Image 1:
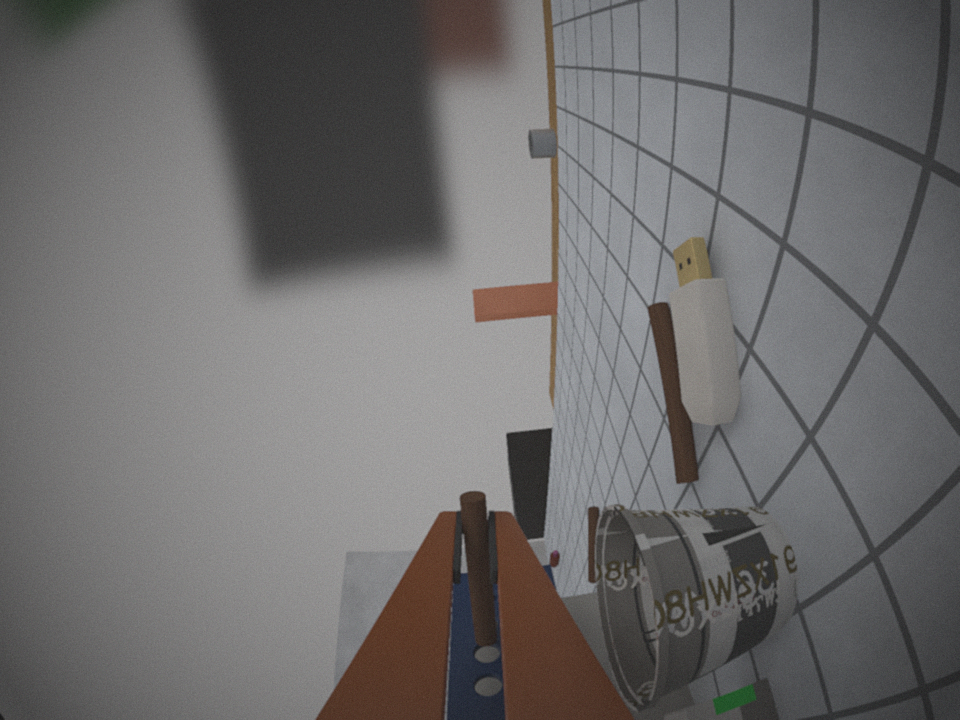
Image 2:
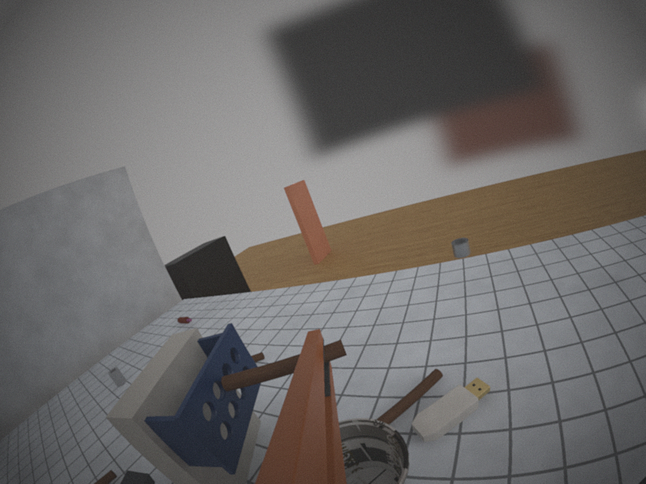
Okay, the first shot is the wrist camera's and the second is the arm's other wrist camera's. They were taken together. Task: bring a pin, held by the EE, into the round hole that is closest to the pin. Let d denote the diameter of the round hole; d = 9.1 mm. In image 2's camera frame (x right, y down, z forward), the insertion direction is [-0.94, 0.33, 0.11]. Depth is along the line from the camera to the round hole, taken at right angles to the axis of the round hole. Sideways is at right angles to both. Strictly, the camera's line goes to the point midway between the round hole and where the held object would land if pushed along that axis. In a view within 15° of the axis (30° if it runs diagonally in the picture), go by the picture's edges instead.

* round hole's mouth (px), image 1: [486, 651]
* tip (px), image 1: [486, 639]
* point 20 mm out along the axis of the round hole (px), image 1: [481, 618]
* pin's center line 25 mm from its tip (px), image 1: [481, 587]
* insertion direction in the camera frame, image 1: [0.10, 0.96, 0.27]
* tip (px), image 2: [225, 383]
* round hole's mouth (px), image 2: [219, 390]
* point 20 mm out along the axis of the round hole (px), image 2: [256, 384]
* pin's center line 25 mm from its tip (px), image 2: [273, 370]
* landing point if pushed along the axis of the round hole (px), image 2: [222, 384]
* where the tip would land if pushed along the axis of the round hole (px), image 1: [486, 642]
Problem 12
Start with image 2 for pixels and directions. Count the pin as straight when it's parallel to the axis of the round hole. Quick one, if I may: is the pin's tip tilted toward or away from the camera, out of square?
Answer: Toward
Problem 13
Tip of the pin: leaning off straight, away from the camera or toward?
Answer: Toward
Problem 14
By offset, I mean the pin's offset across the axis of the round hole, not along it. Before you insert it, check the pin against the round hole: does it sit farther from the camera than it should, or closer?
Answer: Farther
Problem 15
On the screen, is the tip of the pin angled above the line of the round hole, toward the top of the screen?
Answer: No
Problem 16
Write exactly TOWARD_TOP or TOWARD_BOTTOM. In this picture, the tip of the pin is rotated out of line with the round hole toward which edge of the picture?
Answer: TOWARD_BOTTOM
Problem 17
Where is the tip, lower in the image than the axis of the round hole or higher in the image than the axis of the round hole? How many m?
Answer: 0.0027 m higher
